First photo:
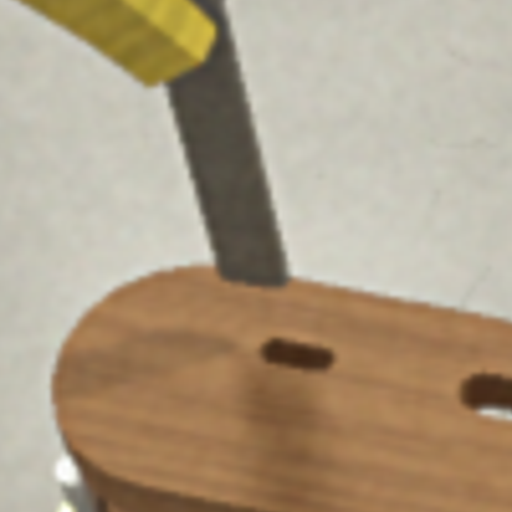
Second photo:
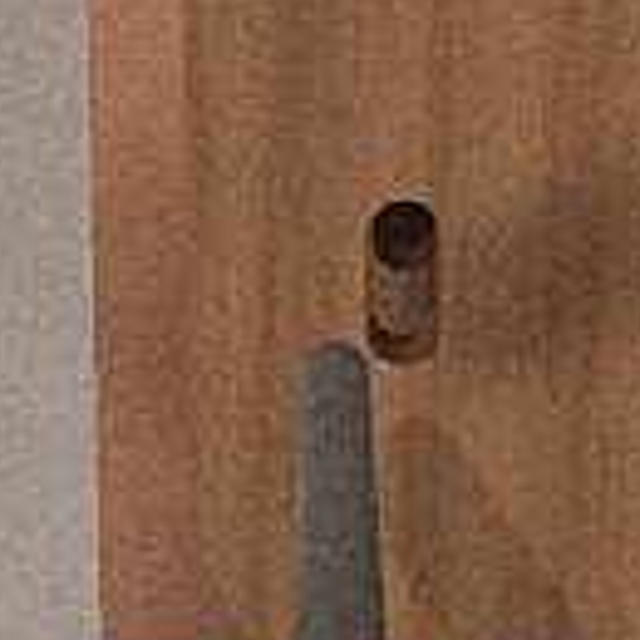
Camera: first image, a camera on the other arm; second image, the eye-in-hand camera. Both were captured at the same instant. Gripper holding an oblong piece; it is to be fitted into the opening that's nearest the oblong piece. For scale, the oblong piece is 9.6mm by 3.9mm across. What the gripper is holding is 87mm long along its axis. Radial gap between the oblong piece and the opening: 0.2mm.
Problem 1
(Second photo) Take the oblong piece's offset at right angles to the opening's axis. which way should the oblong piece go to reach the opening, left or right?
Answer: right

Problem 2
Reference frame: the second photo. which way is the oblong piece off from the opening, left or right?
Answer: left

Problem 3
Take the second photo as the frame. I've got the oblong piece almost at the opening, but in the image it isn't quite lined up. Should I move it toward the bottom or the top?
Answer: top

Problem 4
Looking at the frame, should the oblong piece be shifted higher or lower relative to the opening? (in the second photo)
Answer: Higher

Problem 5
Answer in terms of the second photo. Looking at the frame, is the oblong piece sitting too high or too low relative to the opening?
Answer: Too low

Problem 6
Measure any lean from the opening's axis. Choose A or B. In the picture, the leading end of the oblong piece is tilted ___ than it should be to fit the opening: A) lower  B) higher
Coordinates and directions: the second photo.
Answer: B

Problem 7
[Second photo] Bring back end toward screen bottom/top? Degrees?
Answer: Toward screen top, 2°

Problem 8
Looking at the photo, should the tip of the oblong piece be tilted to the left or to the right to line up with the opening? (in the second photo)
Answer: To the right.

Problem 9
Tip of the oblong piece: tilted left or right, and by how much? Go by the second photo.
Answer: Left by 2°
